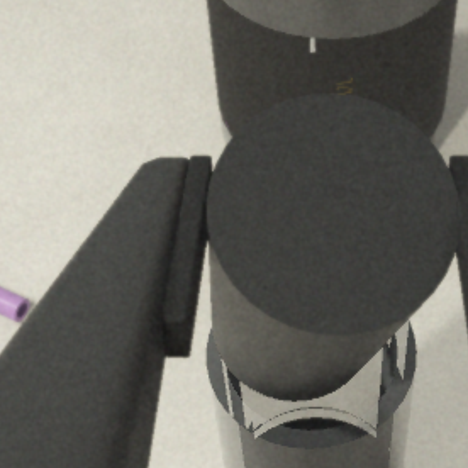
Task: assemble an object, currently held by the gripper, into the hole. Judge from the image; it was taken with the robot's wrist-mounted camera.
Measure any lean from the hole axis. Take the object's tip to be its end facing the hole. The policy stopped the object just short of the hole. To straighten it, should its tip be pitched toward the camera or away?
Its tip should be pitched toward the camera.

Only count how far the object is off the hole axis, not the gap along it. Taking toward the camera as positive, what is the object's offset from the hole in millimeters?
-0.9 mm

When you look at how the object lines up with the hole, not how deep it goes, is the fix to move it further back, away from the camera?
No

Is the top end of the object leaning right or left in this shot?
Right.

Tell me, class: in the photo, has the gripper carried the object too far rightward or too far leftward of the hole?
It has carried it too far leftward.

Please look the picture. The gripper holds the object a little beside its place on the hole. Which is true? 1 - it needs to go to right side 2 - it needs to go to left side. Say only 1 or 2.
1
